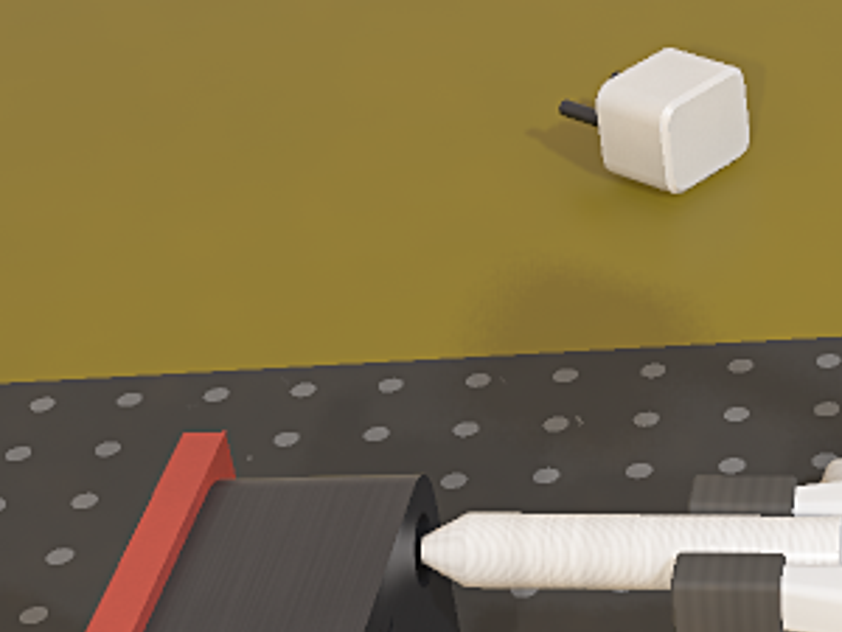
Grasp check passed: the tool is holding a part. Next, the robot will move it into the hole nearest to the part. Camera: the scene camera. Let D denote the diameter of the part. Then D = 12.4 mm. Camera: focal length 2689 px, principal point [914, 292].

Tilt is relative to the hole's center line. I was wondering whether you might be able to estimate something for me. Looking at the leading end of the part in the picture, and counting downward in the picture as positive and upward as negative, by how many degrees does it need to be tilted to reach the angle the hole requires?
+2.1°
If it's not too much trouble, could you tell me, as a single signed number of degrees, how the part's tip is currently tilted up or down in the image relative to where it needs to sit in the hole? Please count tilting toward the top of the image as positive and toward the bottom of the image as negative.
+2.1°
